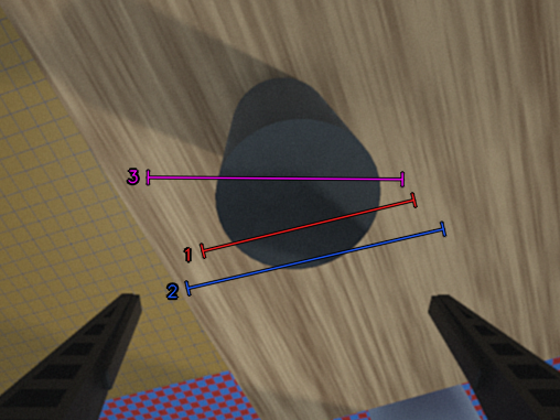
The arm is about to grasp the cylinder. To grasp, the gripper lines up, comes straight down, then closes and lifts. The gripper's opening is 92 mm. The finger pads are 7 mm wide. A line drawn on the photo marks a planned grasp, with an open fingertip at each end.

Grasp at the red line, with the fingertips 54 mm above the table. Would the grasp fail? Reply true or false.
true
